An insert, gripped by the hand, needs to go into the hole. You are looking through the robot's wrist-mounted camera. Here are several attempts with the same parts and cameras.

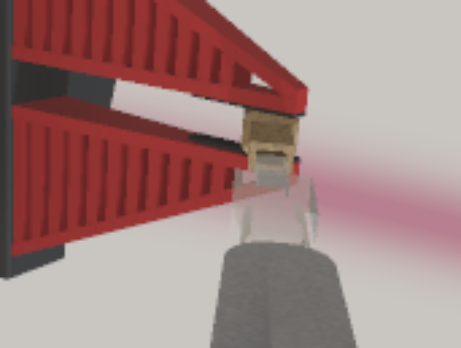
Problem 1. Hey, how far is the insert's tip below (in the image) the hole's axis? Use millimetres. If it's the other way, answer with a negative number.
0

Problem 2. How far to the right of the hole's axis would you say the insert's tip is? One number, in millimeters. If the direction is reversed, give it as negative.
0

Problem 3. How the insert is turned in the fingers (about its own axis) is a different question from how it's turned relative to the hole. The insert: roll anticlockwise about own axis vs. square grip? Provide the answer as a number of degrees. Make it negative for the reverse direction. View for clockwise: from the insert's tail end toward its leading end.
0.0

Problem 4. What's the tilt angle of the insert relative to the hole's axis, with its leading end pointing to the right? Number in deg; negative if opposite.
0.0

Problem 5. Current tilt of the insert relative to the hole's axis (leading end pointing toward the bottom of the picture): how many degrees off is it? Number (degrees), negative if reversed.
0.0

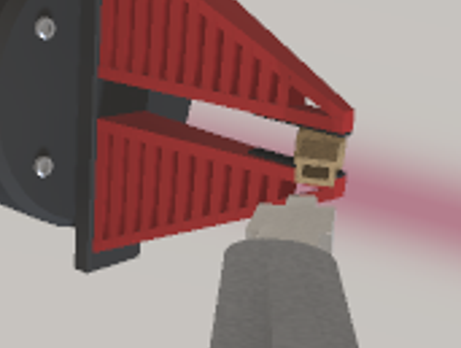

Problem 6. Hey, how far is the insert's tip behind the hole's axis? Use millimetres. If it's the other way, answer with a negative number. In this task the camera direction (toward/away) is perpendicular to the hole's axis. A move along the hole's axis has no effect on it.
-1

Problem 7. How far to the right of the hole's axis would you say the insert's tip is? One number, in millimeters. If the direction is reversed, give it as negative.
-1

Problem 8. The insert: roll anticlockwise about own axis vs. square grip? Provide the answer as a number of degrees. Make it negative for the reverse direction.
5.4

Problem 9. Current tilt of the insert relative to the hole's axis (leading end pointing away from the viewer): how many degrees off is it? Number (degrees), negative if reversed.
5.8

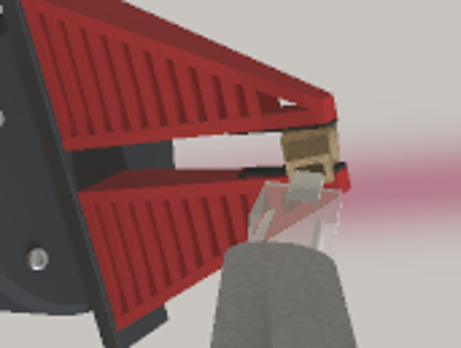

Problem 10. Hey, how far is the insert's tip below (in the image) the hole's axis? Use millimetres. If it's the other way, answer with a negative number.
0

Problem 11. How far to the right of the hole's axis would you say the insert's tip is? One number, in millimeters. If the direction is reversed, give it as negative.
0

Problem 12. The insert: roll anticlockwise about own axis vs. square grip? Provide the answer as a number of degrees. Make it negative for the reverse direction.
0.1

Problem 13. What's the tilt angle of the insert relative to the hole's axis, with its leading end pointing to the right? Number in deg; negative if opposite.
3.9

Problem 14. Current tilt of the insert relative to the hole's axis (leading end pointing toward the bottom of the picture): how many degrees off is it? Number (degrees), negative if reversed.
1.4

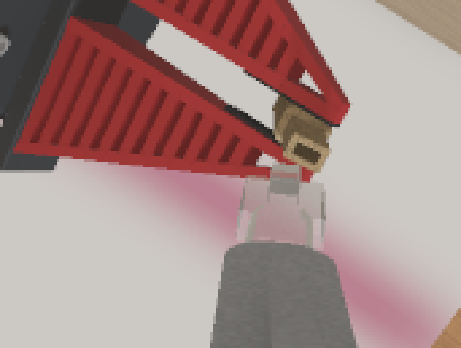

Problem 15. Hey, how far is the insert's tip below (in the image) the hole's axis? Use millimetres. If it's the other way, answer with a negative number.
-2

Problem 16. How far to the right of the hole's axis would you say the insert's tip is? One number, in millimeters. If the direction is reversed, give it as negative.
-5

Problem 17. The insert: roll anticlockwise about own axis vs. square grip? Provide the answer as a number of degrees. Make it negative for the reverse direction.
0.0

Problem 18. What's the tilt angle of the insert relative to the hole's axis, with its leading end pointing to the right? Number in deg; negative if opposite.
2.7

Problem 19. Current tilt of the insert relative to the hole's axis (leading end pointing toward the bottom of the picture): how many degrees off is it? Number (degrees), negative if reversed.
1.3

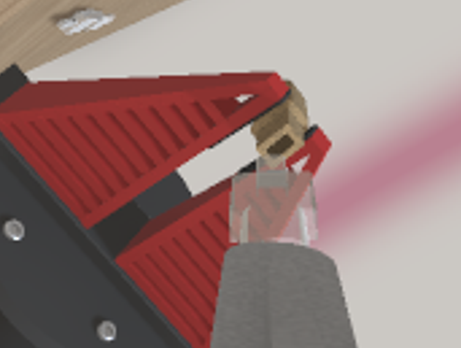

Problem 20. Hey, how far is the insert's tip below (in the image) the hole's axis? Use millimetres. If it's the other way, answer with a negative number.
-1

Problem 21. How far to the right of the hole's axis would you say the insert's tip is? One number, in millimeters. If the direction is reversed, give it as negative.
-2

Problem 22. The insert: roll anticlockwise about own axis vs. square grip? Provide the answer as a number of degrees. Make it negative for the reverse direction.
7.6

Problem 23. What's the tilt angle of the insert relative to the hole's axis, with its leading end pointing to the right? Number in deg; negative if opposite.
-1.0

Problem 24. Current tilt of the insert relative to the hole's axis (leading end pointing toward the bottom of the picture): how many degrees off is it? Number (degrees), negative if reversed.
-1.1

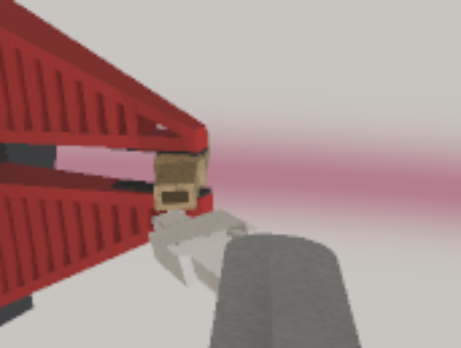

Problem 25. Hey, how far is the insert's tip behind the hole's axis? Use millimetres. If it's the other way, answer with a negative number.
-2

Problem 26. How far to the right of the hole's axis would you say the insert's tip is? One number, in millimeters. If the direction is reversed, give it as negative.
-1

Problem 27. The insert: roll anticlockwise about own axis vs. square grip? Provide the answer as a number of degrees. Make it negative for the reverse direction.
18.0

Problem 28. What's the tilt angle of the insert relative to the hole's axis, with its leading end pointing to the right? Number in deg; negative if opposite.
-15.4

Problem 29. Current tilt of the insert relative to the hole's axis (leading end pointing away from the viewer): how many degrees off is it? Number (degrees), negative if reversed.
12.9
